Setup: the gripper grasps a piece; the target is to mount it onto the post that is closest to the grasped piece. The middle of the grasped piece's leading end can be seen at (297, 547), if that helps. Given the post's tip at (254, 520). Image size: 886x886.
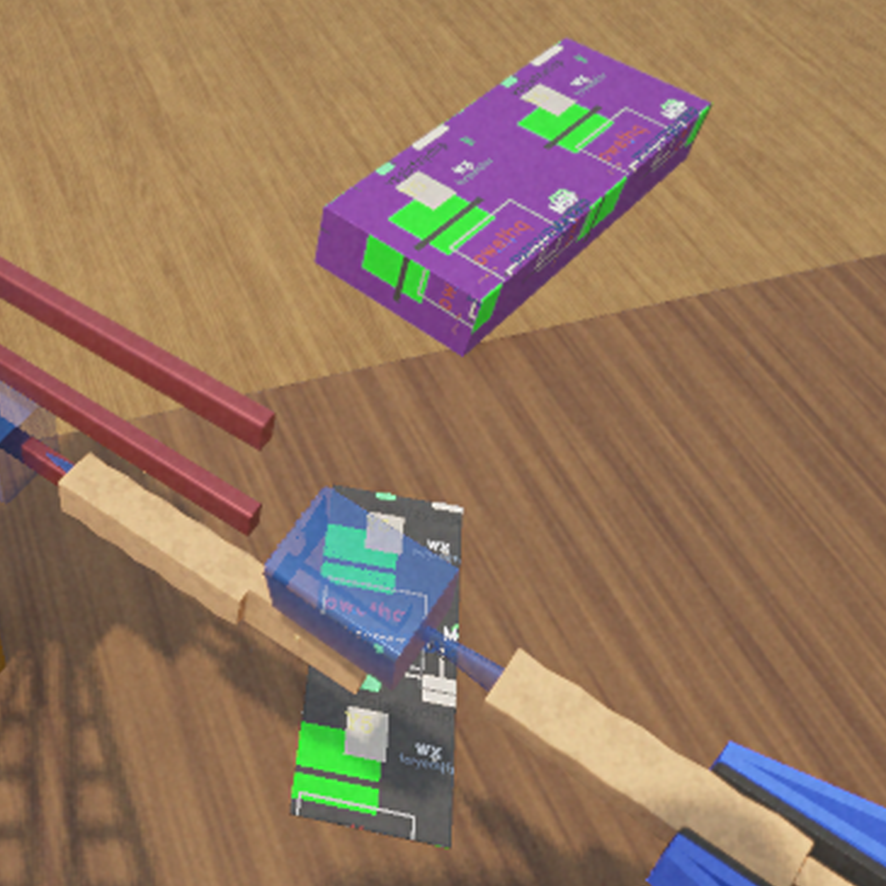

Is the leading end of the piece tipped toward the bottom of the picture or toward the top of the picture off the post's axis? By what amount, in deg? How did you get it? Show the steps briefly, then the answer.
Leading end at (297, 547)
50 mm back along its center line: (669, 796)
If it were straight, that would be at (675, 782)
The difference has a component of 14.9 px toward the bottom of the picture
At about 9.05 px/mm, that's 14.9 / 9.05 = 1.6 mm
Its tail end leans asin(1.6 / 50) = 2° that way, so its leading end points toward the top of the picture
Answer: Up, 2°
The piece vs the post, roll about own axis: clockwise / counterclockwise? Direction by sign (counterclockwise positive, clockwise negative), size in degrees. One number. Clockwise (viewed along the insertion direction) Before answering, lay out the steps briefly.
Across its leading end, its midline runs from (265, 588) to (328, 506)
Matched to the post, that would run from (265, 582) to (327, 513)
So it's rolled about 15° counterclockwise
Answer: +15
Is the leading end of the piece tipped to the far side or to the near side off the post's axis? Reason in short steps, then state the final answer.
Leading end at (297, 547)
50 mm back along its center line: (669, 796)
If it were straight, that would be at (675, 782)
The difference has a component of 3.0 px to the near side
At about 1.66 px/mm, that's 3.0 / 1.66 = 1.8 mm
Its tail end leans asin(1.8 / 50) = 2° that way, so its leading end points to the far side
Answer: Far side
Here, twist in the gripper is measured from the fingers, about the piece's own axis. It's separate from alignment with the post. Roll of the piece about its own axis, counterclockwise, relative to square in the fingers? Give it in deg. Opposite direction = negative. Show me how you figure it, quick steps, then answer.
Across its leading end, its midline runs from (265, 588) to (328, 506)
Square in the fingers, that would run from (267, 576) to (325, 519)
So it's rolled about 26° counterclockwise
Answer: +26
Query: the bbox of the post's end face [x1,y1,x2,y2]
[246, 502, 262, 538]
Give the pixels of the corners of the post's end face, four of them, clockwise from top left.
(262, 502), (259, 523), (246, 538), (249, 517)
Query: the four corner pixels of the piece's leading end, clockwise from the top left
(326, 482), (329, 529), (270, 607), (260, 567)
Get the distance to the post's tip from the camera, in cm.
13.9 cm
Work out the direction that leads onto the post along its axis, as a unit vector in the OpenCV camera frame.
[-0.80, -0.47, 0.38]
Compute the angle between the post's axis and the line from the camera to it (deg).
75°
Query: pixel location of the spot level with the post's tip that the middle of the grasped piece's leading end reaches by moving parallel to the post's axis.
(254, 520)
